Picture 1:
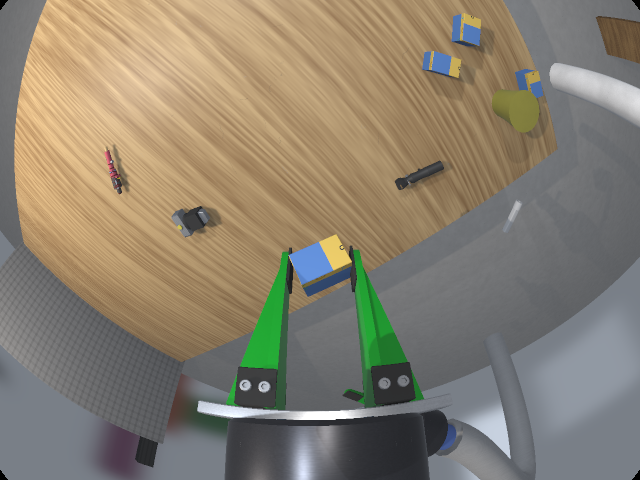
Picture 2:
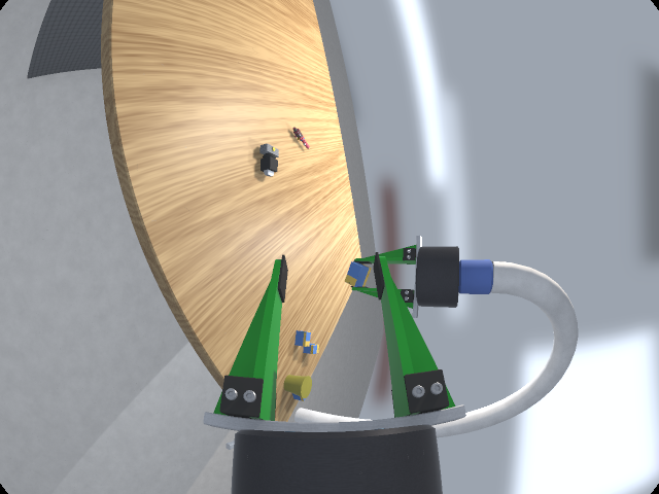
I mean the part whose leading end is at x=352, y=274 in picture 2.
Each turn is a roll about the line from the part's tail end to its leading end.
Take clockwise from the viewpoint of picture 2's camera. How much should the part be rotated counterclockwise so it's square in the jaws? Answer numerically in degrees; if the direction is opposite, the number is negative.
23
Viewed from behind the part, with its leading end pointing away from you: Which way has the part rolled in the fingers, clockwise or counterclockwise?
counterclockwise
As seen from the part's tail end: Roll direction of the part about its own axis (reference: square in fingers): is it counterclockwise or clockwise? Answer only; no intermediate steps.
counterclockwise
